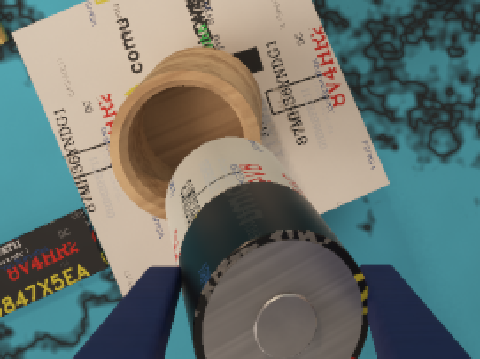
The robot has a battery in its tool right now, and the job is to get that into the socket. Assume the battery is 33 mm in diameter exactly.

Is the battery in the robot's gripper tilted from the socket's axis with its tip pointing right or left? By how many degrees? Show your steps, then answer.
Tip at [228, 198]
50 mm back along its center line: [270, 292]
If it were straight, that would be at [212, 294]
The difference has a component of 56.0 px right
At about 5.15 px/mm, that's 56.0 / 5.15 = 10.9 mm
Its rear end leans asin(10.9 / 50) = 13° that way, so its tip points left
Answer: Left, 13°
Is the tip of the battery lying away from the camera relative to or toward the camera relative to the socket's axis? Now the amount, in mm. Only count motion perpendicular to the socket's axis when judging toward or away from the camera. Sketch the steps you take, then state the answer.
Tip at [228, 198], socket at [185, 146]
Gap along the axis ≈ 13.5 mm
Pushed straight in, it lands at [231, 181]
Its miss has a component of 21.9 px away from the camera
Scale that way ≈ 3.52 px/mm
Offset = 21.9 / 3.52 = 6.2 mm
Answer: Away, 6.2 mm
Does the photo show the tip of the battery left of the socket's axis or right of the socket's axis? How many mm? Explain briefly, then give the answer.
Tip at [228, 198], socket at [185, 146]
Gap along the axis ≈ 13.5 mm
Pushed straight in, it lands at [231, 181]
Its miss has a component of 53.6 px right
Scale that way ≈ 3.51 px/mm
Offset = 53.6 / 3.51 = 15.3 mm
Answer: Right, 15.3 mm
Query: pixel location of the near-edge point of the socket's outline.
[201, 88]
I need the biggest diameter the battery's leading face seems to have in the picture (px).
129 px
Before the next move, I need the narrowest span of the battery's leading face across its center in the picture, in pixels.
117 px
